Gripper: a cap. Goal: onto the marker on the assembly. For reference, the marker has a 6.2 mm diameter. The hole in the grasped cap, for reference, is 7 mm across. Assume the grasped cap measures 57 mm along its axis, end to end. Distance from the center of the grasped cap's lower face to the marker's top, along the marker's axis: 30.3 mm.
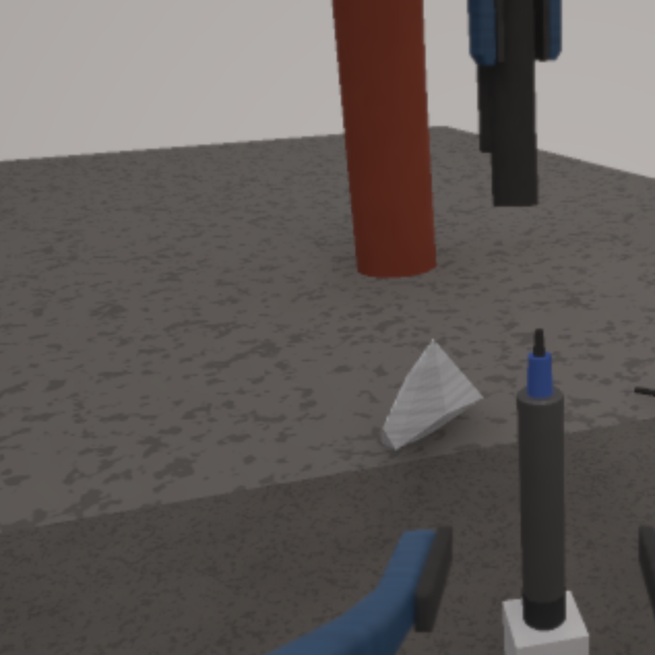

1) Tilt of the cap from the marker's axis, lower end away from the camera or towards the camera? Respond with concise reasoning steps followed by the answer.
If it were straight, the cap would be seen about 78° from end-on
It's seen about 87° from end-on
Its upper end leans 87 - 78 = 9° away from the camera, so its lower end points towards the camera
Final answer: towards
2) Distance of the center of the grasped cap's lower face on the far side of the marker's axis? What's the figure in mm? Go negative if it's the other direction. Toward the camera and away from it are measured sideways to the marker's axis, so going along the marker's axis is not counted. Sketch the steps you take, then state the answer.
Lower end at [515, 205], marker at [538, 330]
Gap along the axis ≈ 30.3 mm
Pushed straight on, it lands at [519, 337]
Its miss has a component of 7.1 px towards the camera
Scale that way ≈ 1.51 px/mm
Offset = 7.1 / 1.51 = 4.7 mm
Final answer: -4.7
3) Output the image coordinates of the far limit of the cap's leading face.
[515, 204]
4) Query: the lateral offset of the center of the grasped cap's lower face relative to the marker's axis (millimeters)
6.5 mm
